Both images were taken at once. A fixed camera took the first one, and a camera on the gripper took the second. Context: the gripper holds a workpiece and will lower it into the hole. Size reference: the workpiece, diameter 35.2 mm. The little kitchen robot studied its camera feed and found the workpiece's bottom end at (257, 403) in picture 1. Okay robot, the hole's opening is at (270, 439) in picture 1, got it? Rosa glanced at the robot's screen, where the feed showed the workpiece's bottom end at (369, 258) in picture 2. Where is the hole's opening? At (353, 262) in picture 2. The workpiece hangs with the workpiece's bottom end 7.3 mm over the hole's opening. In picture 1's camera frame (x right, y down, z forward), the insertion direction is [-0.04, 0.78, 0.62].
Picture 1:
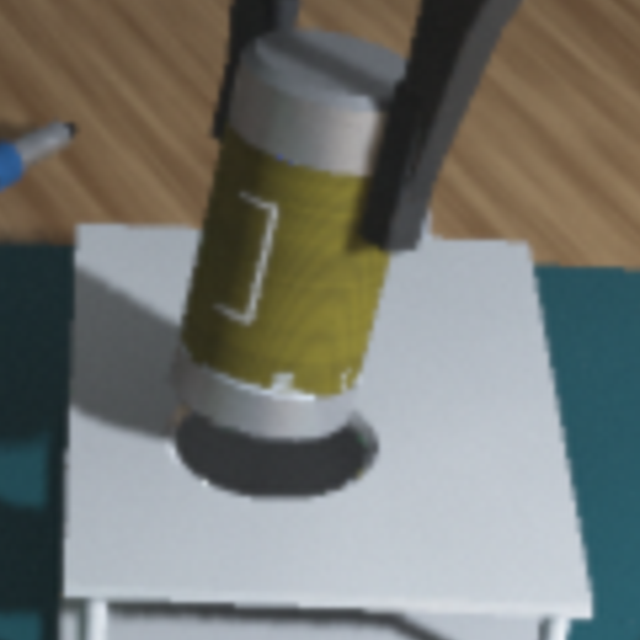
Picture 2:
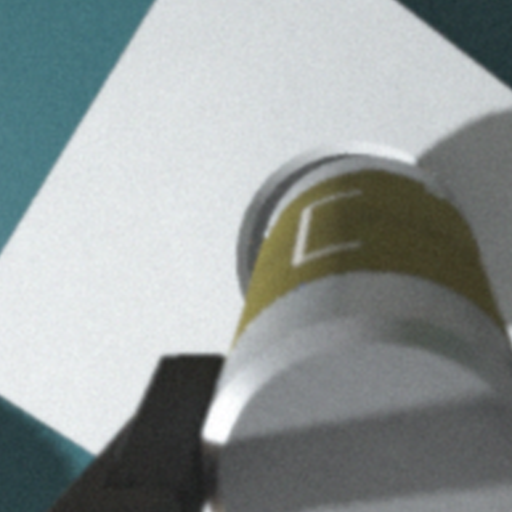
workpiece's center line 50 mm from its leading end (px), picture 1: (315, 160)
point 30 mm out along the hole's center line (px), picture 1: (282, 303)
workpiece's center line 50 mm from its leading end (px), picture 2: (372, 397)
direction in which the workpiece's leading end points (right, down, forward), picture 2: [-0.01, -0.44, 0.90]
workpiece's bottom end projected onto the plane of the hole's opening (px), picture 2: (369, 252)
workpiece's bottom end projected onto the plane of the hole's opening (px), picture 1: (254, 435)
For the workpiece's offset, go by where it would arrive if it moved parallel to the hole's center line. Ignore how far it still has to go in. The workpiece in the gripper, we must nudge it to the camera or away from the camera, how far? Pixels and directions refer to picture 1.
To the camera, 1.0 mm.
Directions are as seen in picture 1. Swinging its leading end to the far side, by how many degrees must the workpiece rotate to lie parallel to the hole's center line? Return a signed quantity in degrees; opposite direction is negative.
+6.8
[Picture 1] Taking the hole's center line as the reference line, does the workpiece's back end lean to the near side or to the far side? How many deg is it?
far side, 6.8 degrees
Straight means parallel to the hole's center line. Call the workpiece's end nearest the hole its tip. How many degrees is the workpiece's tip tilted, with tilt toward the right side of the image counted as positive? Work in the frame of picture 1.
-8.0°
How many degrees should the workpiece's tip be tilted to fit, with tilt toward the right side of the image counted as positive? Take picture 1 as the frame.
8.0°
